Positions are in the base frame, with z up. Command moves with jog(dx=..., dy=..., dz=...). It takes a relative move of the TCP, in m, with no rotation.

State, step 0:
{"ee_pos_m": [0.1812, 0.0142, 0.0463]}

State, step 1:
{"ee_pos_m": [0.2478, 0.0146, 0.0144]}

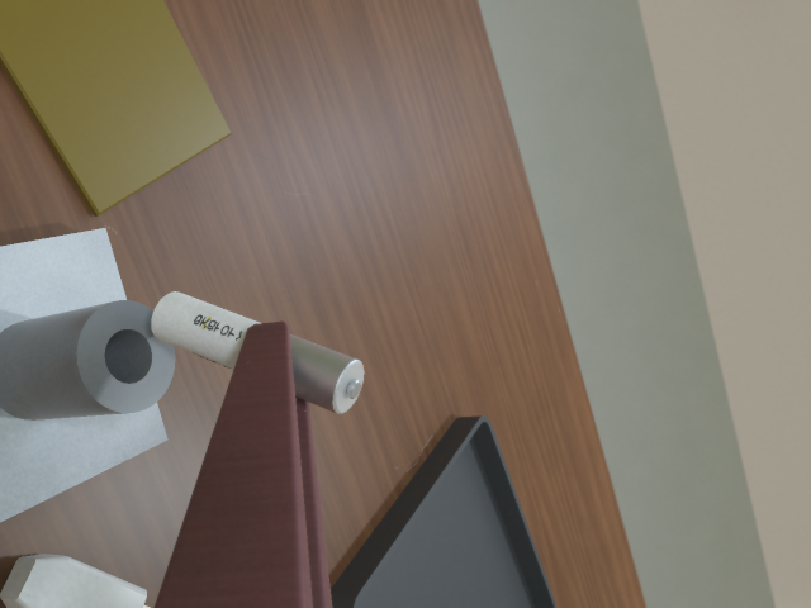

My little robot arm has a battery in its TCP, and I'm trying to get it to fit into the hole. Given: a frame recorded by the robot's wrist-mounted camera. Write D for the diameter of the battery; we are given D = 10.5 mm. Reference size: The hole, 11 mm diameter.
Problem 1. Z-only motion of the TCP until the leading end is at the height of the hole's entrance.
jog(dx=0.0000, dy=0.0000, dz=-0.0049)
